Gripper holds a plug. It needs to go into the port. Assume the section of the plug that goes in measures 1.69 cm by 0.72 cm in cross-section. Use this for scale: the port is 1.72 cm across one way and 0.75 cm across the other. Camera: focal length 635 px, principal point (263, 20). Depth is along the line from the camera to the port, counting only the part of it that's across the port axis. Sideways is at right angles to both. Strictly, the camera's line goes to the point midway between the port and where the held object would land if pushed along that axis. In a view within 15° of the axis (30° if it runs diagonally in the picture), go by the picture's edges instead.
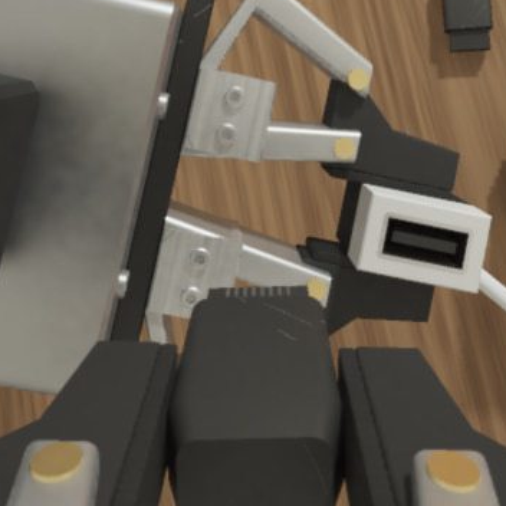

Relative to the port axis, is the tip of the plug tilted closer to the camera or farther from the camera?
closer
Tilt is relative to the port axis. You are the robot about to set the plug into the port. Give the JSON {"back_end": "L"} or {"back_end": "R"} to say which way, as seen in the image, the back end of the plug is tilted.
{"back_end": "L"}
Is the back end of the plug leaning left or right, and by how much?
Left, 5°
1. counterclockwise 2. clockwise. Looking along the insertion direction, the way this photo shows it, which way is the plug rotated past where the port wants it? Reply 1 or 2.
1
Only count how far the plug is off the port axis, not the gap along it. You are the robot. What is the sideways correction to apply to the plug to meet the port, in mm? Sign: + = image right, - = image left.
+32.8 mm
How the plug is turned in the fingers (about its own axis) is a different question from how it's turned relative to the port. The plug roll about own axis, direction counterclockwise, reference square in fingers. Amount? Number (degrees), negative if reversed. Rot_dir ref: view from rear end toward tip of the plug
3
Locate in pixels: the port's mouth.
(425, 243)
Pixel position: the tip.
(258, 307)
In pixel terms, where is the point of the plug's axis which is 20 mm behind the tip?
(257, 373)
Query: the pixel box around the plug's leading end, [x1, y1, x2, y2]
[208, 284, 308, 329]
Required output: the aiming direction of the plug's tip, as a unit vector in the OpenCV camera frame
[0.00, -0.01, 1.00]
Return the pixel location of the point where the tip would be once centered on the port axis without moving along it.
(460, 274)
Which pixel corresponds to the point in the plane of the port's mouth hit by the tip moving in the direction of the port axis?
(253, 270)
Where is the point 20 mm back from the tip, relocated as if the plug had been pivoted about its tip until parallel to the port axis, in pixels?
(267, 362)
